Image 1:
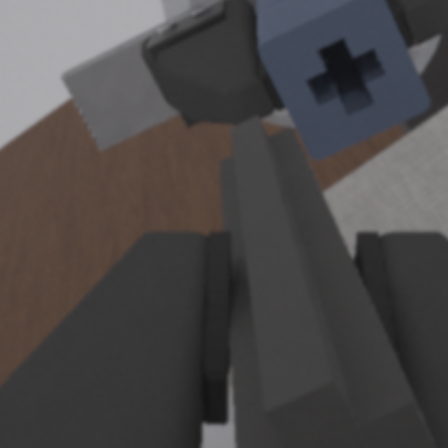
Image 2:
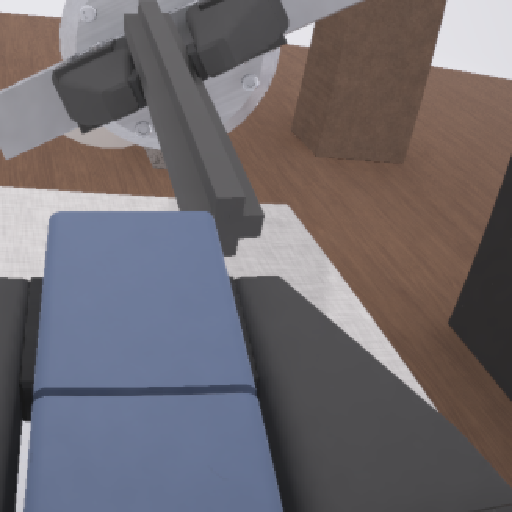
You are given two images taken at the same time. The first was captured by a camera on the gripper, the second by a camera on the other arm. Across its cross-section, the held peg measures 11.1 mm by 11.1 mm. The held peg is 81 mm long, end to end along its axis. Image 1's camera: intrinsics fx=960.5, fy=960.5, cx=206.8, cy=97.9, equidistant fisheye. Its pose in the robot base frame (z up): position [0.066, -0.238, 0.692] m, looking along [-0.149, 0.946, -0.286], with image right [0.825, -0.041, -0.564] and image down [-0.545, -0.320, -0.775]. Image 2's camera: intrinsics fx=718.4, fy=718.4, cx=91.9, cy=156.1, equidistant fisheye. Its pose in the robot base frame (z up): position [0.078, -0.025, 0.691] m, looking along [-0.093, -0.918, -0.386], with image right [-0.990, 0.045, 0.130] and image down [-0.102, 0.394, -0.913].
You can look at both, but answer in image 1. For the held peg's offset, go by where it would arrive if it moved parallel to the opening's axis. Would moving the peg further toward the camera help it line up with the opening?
Yes
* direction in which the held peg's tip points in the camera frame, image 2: [0.08, 0.54, -0.84]
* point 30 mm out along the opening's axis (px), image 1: (370, 137)
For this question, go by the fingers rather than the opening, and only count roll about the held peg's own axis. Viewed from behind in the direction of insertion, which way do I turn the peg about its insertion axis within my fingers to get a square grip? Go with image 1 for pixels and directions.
Clockwise
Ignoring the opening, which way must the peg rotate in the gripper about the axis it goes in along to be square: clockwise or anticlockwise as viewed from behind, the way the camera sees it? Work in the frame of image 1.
clockwise
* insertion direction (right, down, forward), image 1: [0.04, -0.26, 0.96]
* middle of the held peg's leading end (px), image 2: (226, 228)
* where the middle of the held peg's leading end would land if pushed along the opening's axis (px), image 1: (260, 128)
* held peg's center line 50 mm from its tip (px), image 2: (168, 77)
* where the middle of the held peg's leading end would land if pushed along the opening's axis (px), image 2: (242, 285)
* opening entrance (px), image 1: (346, 77)
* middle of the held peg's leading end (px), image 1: (261, 157)
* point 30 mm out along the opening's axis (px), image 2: (121, 163)
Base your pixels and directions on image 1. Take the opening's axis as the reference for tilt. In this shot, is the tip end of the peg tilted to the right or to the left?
It's tilted to the left.
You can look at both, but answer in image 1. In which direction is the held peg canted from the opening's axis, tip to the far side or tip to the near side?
far side
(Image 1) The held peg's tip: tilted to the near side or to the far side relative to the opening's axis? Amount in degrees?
far side, 5°
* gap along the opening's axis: 13.4 mm
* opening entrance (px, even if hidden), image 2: (129, 277)
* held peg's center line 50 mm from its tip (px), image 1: (293, 284)
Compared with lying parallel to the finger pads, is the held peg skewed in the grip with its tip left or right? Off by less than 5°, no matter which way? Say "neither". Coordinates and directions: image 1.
neither
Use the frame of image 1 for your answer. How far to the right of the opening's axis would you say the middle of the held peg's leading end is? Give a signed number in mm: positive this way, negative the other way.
-14.1
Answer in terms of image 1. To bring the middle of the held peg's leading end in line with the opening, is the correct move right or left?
right
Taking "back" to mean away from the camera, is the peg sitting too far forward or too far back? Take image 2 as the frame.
too far back
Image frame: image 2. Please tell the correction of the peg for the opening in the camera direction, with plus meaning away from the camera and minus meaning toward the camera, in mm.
-4.7 mm
